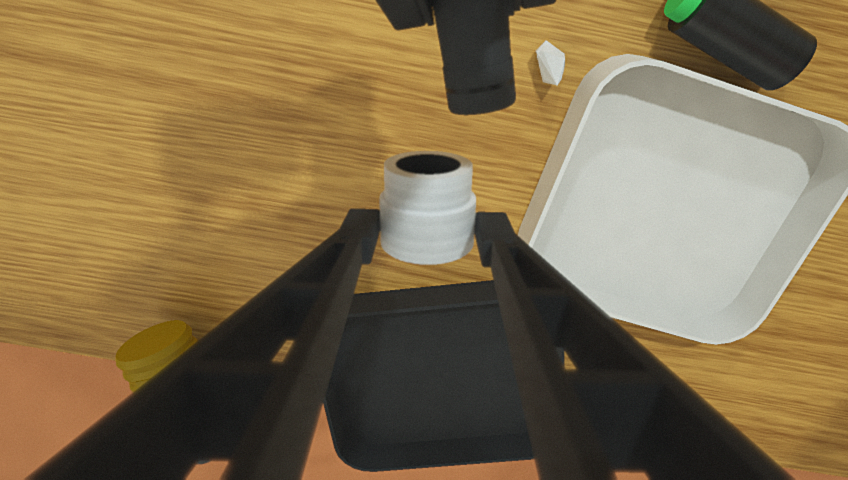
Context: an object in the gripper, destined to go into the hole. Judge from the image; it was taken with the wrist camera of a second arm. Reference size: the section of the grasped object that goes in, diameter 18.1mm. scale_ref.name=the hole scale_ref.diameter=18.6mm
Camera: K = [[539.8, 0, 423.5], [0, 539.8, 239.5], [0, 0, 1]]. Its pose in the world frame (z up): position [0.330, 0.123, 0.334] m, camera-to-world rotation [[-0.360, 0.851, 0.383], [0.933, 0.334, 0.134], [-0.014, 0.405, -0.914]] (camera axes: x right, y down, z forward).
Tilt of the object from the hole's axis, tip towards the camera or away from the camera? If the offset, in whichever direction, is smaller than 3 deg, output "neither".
neither
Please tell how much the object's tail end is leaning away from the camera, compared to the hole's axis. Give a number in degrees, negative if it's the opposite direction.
-1
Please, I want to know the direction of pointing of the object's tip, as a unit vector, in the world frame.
[0.86, 0.51, -0.05]
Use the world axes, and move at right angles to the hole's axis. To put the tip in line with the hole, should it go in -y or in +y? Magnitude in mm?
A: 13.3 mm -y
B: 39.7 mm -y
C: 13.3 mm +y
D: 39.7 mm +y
A
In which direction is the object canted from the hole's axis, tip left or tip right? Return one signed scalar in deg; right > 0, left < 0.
10
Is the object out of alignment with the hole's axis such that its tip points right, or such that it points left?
Right
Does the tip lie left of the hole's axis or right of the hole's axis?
Right
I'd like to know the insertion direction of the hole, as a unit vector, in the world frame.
[0.94, 0.35, -0.04]
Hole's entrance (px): (428, 163)
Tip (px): (482, 105)
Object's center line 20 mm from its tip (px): (472, 26)
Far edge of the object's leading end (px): (481, 98)
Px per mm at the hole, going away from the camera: 1.1
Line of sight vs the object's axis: 77 deg
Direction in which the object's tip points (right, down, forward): [0.17, 0.88, 0.44]
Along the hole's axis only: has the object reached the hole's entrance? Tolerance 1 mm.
No
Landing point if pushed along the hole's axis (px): (478, 166)
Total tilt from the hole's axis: 10 deg
